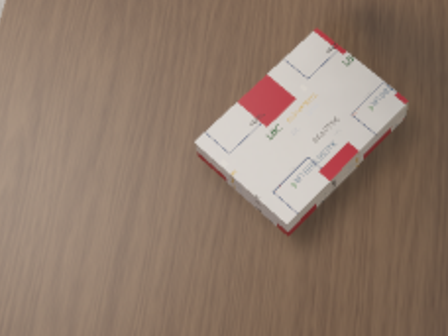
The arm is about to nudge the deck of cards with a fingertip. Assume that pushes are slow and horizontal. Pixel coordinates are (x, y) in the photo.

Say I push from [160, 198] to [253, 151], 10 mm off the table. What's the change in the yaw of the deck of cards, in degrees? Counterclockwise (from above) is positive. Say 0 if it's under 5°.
0
